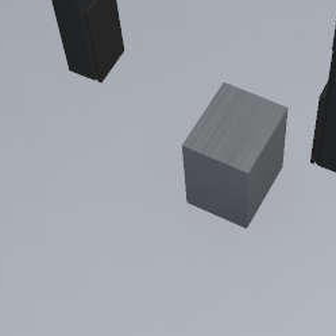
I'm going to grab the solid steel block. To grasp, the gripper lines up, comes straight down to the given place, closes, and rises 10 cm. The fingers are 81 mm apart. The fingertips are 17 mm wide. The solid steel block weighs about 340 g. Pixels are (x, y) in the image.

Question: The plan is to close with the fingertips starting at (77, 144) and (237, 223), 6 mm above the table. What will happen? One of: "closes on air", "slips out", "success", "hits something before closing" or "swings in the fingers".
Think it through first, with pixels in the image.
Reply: Way in: a finger hits the solid steel block at (247, 163).
Answer: hits something before closing
